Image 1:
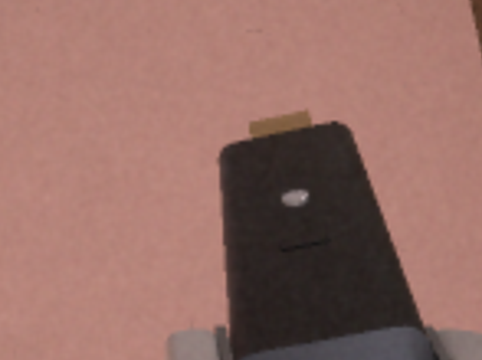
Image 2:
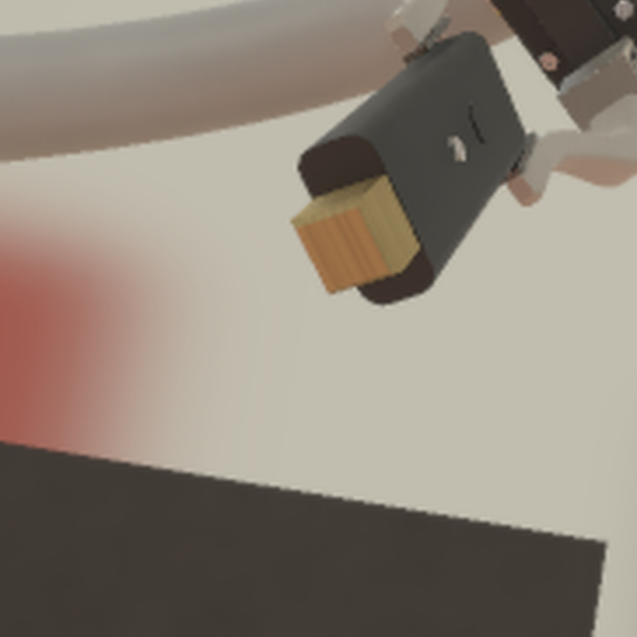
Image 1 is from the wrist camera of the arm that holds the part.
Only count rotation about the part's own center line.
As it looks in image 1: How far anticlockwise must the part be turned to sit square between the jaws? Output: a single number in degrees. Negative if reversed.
-14

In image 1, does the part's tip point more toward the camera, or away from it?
Away
